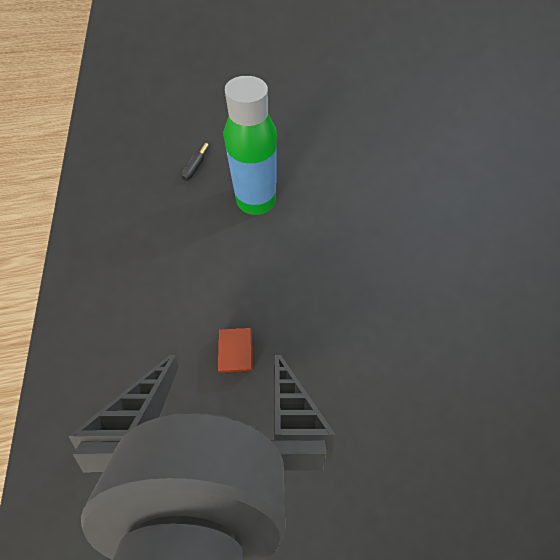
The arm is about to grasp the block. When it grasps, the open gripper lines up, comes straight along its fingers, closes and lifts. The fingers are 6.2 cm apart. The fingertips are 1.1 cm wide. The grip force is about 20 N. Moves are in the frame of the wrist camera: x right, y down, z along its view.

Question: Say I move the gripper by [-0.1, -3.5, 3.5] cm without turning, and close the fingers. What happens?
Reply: The fingers miss it, and close on air.

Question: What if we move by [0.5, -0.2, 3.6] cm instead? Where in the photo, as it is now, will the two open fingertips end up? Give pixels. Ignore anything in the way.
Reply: [202, 343] and [282, 344]

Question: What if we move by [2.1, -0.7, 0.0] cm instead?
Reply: [209, 349] and [307, 350]
